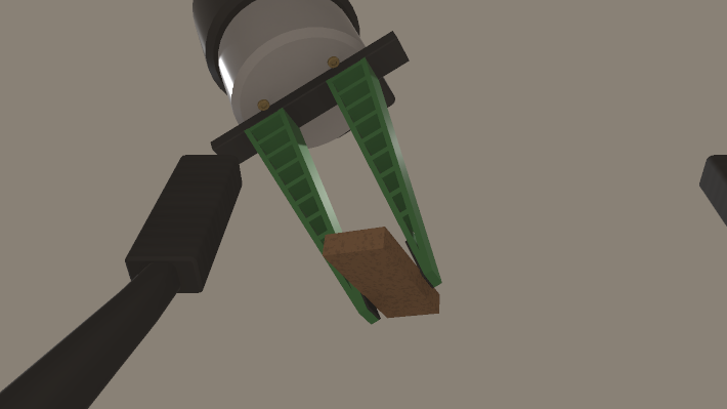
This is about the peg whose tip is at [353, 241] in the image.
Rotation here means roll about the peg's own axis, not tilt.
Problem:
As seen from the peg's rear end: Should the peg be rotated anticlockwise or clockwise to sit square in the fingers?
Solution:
clockwise

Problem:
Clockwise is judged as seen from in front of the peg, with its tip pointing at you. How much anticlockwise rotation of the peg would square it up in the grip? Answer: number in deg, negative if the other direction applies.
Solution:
27

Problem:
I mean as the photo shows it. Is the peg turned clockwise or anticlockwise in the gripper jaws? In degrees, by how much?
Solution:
27° clockwise

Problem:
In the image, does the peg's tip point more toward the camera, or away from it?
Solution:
toward
